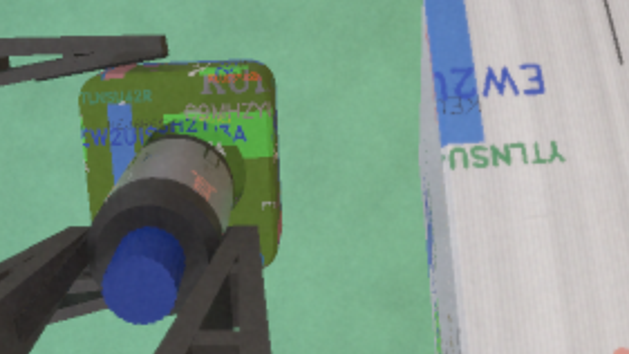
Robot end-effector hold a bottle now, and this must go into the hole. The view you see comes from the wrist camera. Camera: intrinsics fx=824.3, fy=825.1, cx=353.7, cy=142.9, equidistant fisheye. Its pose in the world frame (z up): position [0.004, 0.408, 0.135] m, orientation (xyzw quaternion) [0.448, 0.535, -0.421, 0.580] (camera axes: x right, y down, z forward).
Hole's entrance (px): (190, 173)
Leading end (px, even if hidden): (180, 184)
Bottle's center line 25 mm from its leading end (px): (164, 226)
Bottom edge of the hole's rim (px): (194, 226)
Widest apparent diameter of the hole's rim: 111 px
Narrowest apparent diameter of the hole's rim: 104 px
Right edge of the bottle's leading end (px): (224, 183)
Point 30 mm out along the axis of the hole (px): (163, 216)
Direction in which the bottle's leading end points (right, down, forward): [-0.08, -0.24, 0.97]
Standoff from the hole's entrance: 21 mm
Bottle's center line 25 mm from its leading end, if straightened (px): (153, 225)
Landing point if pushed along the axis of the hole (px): (198, 157)
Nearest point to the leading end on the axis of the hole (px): (172, 202)

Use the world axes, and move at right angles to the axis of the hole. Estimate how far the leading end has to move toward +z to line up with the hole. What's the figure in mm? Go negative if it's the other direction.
2

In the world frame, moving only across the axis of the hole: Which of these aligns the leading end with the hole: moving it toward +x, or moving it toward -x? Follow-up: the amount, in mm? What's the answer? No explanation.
4 mm +x

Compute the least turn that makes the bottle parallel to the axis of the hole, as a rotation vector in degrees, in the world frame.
[4, 0, 0]

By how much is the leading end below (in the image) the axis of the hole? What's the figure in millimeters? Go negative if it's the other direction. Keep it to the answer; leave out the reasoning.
-4

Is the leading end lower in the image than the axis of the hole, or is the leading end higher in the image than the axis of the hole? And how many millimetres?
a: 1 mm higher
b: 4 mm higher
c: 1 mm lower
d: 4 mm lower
b

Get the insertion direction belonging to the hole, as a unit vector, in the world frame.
[0.00, -1.00, 0.02]

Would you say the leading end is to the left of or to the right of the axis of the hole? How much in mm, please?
2 mm right

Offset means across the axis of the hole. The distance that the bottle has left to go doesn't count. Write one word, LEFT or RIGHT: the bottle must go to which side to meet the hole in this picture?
LEFT

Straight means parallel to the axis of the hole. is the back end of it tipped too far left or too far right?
right

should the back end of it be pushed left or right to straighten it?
left

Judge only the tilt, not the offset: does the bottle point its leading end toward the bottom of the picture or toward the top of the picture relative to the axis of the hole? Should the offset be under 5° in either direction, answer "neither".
neither

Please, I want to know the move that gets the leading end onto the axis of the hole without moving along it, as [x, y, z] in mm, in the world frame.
[3.8, 0.0, 2.3]
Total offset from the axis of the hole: 4 mm
